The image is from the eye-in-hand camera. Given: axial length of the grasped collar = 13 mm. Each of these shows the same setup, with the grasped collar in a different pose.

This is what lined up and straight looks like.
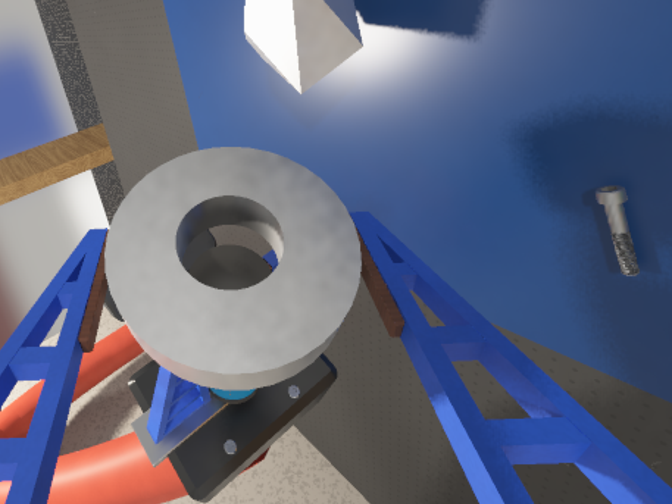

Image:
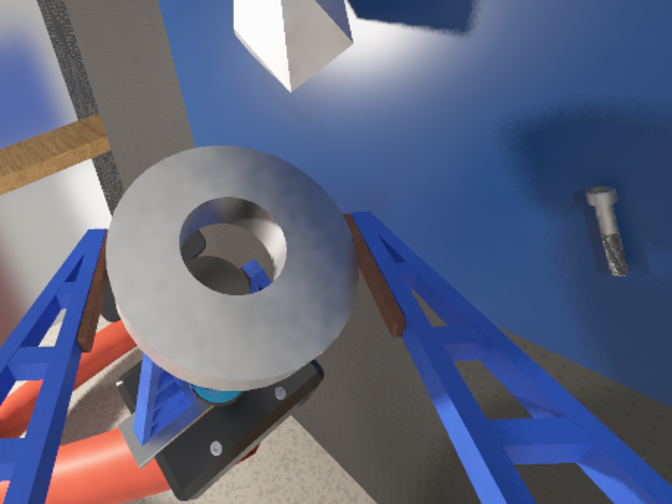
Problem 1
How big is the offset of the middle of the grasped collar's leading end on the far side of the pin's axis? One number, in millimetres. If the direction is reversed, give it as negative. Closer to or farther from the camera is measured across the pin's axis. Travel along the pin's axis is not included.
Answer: +3

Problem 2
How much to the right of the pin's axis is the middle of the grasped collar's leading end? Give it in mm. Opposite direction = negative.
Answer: +6

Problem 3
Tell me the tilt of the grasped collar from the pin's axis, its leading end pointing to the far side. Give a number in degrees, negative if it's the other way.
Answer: +3
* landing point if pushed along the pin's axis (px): (226, 282)

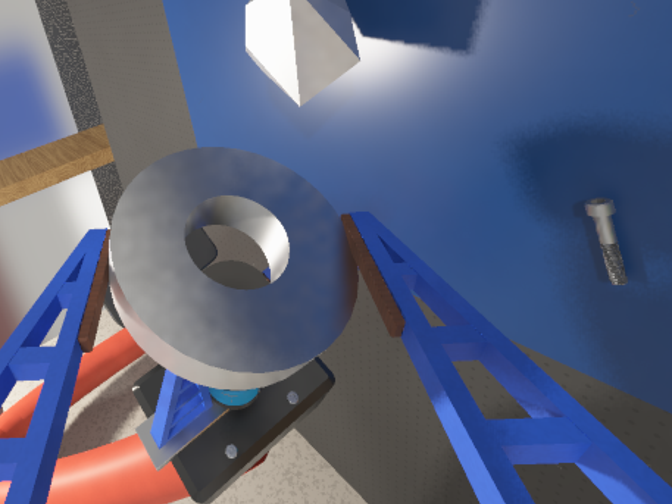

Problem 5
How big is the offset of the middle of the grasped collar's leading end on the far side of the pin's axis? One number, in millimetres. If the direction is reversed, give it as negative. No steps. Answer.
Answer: +1

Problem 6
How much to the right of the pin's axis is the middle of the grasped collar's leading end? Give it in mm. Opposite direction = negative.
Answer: -2

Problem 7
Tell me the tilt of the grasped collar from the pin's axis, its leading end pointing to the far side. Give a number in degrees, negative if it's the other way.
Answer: -1
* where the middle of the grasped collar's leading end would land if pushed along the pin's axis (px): (225, 296)

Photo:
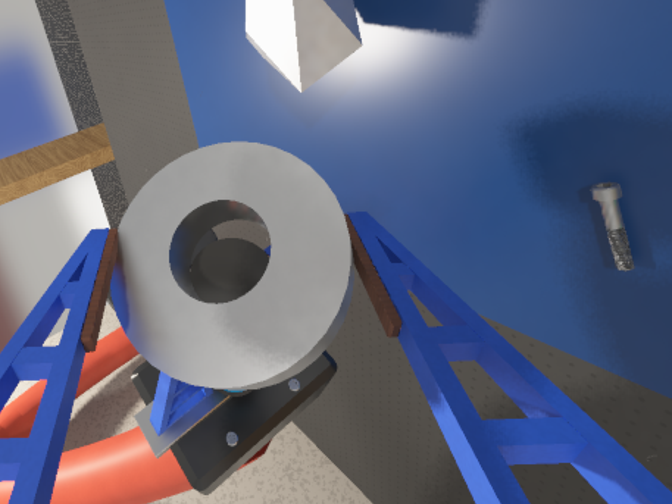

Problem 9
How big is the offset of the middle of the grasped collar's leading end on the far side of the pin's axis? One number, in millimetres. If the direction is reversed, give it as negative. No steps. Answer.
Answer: -2

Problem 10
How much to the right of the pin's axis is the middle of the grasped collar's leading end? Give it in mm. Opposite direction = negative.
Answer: +1

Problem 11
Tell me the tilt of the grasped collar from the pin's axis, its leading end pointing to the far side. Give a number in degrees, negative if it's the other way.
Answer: +11
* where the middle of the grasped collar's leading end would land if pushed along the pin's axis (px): (234, 282)

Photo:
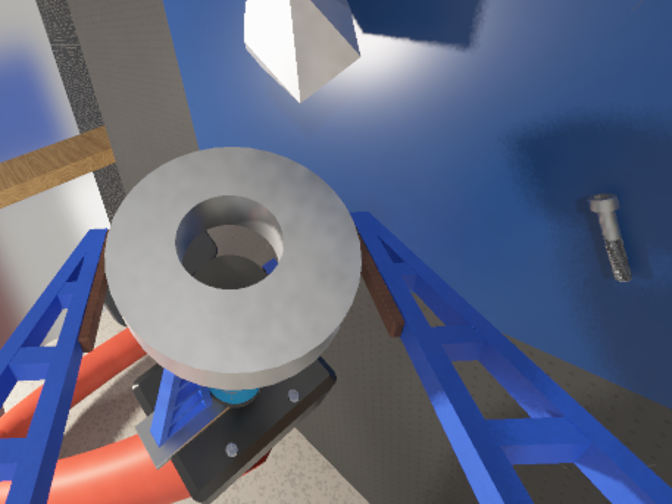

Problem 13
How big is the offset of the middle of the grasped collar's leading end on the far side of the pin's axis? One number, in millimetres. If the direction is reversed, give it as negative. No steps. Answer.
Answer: 0

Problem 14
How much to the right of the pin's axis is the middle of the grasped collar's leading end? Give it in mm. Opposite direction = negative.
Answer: 0

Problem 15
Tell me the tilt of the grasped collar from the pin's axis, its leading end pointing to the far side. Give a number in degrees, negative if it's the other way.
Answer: 0
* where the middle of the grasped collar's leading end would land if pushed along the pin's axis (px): (230, 292)

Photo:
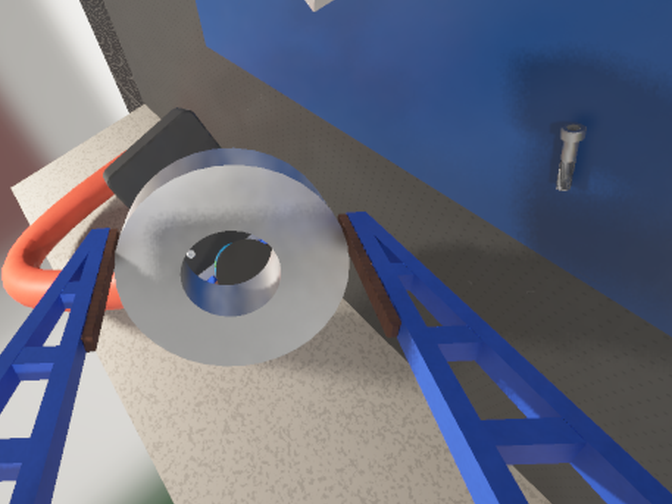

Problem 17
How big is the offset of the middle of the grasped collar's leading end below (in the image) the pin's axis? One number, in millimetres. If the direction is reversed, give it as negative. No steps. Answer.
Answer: -8

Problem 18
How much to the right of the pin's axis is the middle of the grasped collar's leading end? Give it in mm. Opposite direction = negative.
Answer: -8

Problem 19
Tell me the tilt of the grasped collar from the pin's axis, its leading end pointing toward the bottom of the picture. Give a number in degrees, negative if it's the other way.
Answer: -31
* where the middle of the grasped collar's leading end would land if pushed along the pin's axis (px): (224, 249)

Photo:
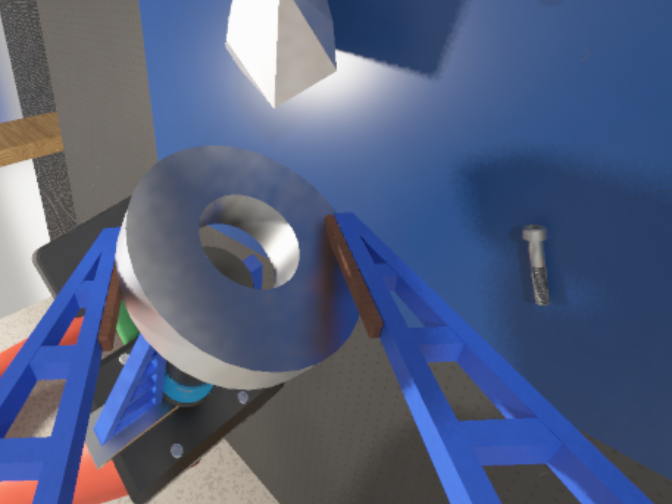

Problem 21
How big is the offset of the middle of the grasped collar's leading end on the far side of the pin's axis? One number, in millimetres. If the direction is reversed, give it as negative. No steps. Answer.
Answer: +1

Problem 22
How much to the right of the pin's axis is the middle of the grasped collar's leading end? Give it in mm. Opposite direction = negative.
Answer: +3

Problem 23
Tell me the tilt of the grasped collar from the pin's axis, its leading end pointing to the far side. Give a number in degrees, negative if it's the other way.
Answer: -4
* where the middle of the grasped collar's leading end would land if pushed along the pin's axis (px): (222, 284)

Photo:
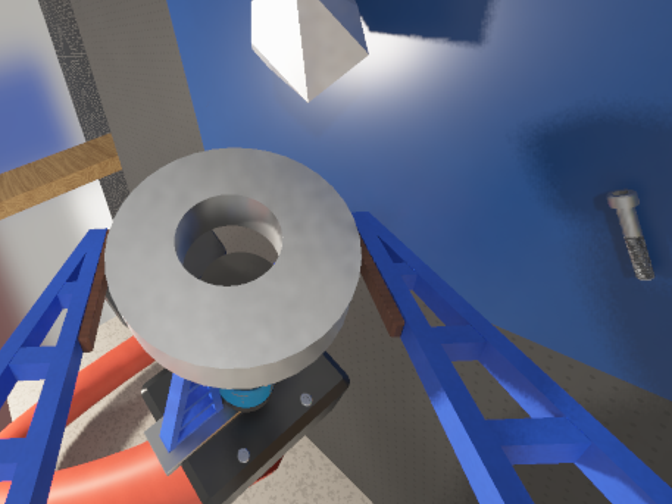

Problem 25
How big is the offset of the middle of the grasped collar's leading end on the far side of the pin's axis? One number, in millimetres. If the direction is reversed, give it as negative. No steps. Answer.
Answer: 0

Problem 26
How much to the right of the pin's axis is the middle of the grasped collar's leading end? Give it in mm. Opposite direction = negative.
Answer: -2

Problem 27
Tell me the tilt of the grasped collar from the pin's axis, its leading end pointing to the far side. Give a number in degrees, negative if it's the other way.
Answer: -2
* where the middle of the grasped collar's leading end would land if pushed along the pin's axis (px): (232, 289)
